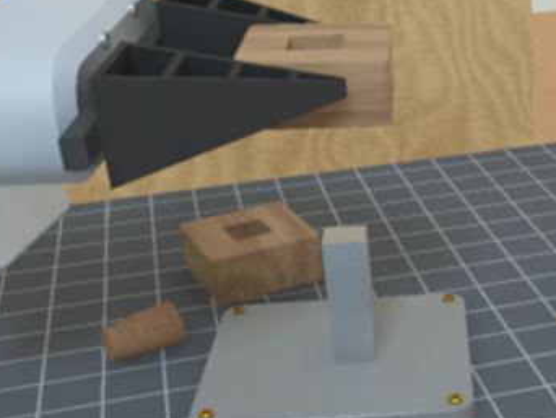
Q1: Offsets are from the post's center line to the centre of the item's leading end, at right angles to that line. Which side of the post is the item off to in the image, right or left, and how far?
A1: Left, 2.6 mm
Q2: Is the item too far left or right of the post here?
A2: left
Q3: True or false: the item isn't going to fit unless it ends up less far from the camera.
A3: True
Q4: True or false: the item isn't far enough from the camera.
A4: False
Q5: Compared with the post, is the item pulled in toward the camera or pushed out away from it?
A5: Pushed out
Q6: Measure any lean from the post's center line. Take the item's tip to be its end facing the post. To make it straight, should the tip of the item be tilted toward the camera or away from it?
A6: The tip should be tilted 2° toward the camera.
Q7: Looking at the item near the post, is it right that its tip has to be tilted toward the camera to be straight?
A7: Yes
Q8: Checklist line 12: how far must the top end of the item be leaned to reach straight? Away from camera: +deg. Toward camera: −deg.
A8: 2°
